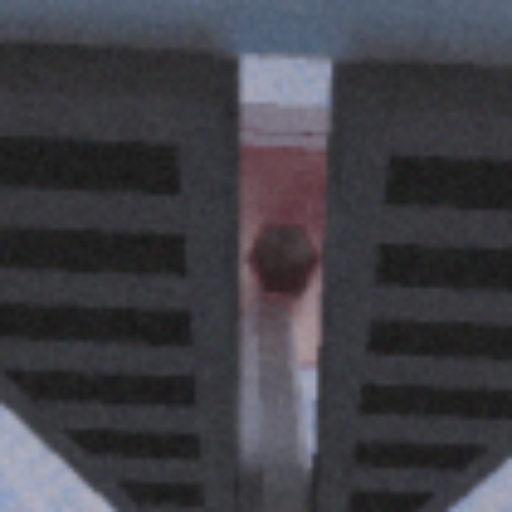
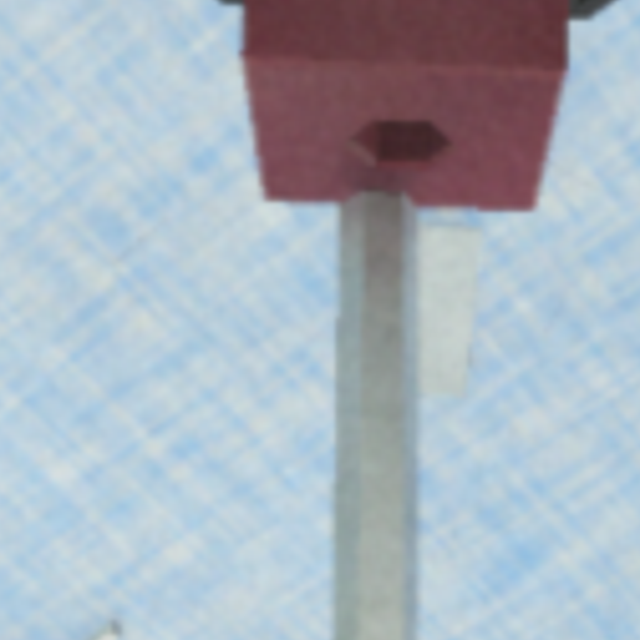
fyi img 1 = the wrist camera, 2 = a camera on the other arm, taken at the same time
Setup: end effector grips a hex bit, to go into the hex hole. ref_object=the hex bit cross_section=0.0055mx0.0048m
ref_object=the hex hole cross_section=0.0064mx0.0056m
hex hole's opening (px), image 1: [282, 261]
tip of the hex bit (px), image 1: [266, 328]
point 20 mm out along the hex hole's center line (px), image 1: [281, 314]
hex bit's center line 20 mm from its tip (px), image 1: [269, 388]
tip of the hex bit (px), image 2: [378, 204]
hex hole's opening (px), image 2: [401, 145]
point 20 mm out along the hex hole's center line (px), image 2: [391, 439]
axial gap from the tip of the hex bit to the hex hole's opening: 1 mm
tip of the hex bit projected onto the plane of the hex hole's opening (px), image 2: [379, 184]
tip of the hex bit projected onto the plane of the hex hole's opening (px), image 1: [266, 324]

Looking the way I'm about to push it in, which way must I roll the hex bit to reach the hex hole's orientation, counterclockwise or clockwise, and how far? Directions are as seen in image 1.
Counterclockwise, 8°.

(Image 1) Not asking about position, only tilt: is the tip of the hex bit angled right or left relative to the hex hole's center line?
left

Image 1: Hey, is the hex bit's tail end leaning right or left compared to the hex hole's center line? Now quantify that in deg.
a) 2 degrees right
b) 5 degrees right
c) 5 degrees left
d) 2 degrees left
a

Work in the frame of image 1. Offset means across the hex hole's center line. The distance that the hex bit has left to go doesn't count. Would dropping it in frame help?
No

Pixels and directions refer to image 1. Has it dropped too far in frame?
Yes
